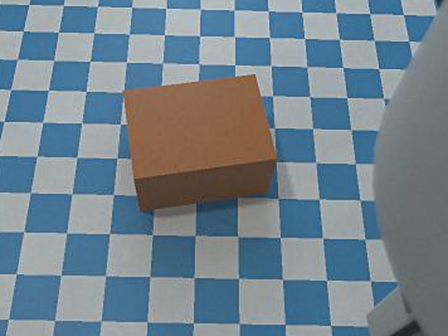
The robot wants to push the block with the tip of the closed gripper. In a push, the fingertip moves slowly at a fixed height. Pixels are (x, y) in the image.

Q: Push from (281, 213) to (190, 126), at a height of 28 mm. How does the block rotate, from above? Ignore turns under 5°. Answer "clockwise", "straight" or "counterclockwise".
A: counterclockwise
